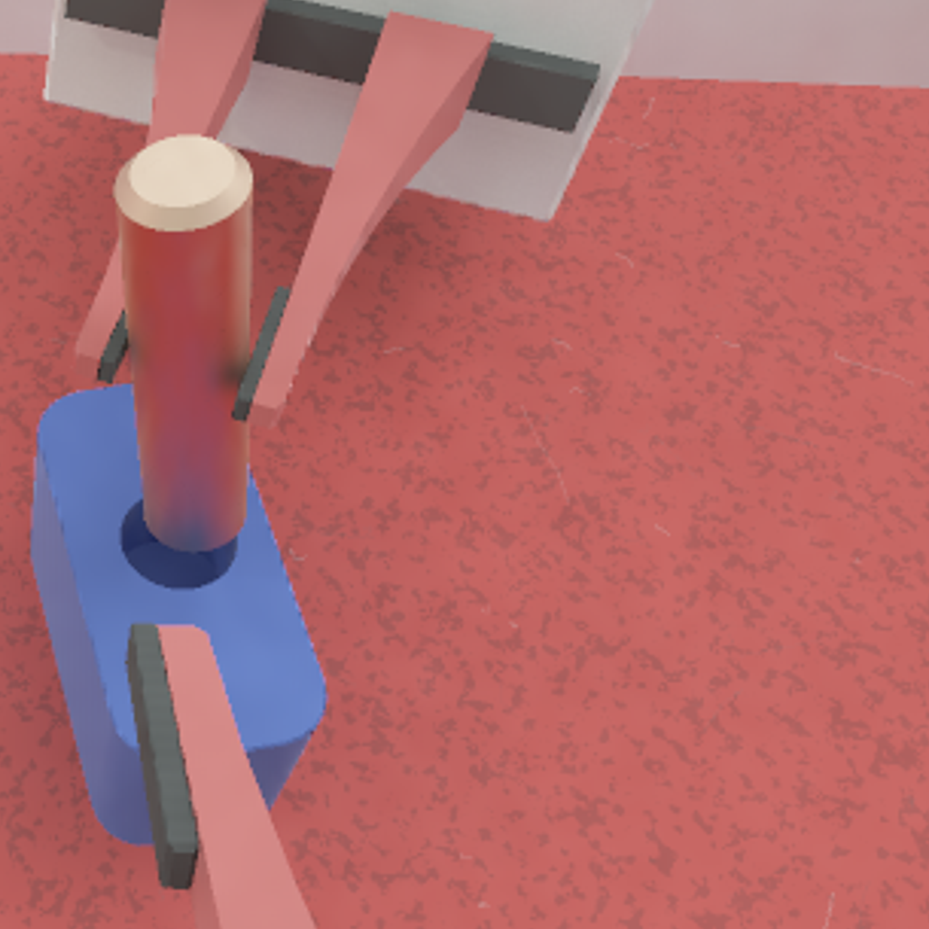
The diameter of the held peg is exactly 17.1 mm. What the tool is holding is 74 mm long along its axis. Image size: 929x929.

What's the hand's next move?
Swing the held peg's back end 10° right, pivoting on its tip. Shift the held peg 1.9 mm left and 2.1 mm toward the camera. Then push it straight in.
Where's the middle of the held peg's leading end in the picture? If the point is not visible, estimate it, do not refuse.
(195, 517)
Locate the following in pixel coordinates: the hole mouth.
(178, 538)
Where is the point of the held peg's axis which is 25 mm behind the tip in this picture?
(191, 423)
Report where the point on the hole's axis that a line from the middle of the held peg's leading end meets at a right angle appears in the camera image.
(182, 524)
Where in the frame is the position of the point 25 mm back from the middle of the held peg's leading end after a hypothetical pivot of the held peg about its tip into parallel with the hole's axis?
(218, 430)
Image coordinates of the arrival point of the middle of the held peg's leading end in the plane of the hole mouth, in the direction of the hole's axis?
(191, 531)
